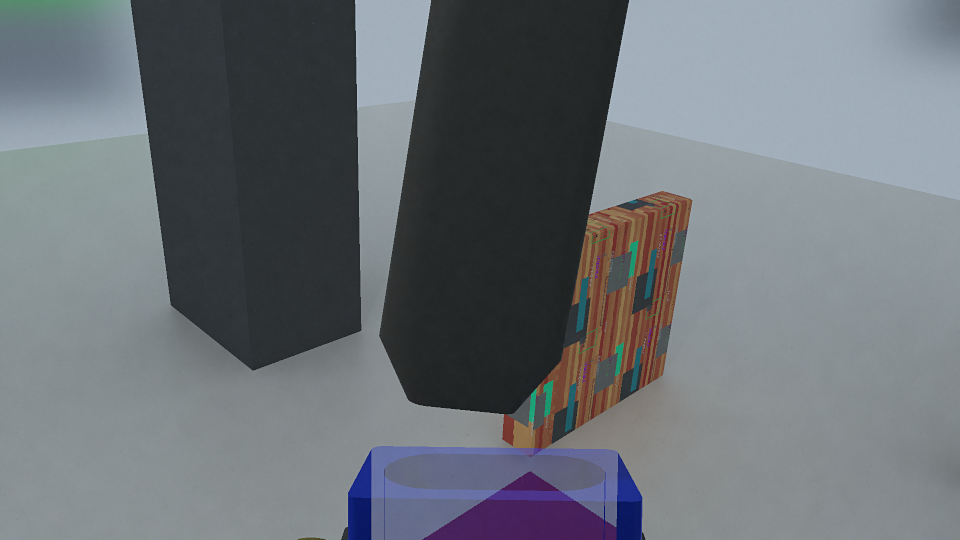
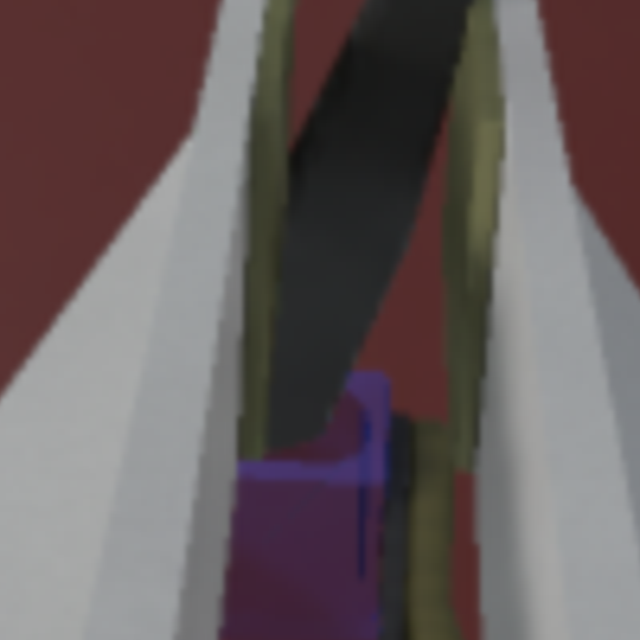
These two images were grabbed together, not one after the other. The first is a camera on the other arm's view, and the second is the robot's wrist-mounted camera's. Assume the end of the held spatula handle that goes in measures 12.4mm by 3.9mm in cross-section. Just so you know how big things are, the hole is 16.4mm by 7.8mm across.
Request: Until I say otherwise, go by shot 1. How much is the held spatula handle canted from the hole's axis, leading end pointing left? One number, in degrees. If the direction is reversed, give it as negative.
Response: 9
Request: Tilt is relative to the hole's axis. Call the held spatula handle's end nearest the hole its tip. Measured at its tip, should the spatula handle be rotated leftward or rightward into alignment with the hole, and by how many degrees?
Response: Rightward, 9°
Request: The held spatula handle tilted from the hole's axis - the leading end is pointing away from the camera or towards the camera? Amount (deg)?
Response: Away, 4°
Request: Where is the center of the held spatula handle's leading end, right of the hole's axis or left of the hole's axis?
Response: Left
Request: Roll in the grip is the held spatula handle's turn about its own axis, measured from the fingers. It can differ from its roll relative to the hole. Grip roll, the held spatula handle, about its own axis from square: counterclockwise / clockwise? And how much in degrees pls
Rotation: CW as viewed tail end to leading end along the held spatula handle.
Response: Counterclockwise, 12°
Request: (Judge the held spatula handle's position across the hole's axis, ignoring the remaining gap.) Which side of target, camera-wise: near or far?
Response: Near.
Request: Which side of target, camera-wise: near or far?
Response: Near.
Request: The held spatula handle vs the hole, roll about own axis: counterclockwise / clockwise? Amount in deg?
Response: Counterclockwise, 12°
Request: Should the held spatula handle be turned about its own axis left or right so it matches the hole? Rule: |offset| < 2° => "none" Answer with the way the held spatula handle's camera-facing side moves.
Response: Left
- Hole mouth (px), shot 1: [494, 471]
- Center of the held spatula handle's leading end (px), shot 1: [462, 404]
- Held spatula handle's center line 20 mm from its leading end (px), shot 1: [513, 105]
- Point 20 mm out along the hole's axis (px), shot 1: [497, 200]
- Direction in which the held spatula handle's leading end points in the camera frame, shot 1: [-0.17, 0.98, 0.13]
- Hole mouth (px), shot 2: [282, 423]
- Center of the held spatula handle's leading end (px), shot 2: [253, 439]
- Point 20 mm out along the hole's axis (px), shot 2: [279, 325]
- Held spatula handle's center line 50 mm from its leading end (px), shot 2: [344, 200]
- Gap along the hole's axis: 6.1 mm
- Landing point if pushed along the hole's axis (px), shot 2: [255, 467]
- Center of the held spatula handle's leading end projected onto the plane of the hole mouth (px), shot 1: [461, 493]
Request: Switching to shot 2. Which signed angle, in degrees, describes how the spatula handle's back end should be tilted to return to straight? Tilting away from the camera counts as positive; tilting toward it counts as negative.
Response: +4°
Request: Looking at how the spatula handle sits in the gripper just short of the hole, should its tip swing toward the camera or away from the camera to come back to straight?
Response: Its tip should swing 4° toward the camera.
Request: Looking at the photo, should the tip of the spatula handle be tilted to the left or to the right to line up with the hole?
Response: To the right.
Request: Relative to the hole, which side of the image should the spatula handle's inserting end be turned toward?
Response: Right
